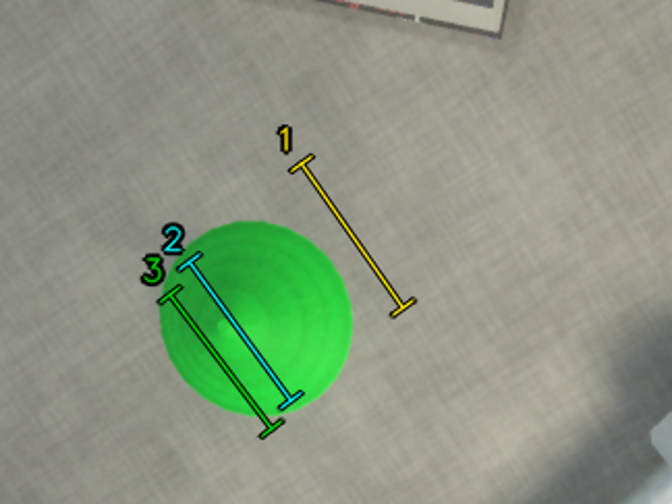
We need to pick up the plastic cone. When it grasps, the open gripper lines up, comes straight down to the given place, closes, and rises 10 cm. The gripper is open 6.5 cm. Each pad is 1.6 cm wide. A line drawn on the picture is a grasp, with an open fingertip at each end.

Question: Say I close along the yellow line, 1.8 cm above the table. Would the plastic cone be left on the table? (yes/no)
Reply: yes
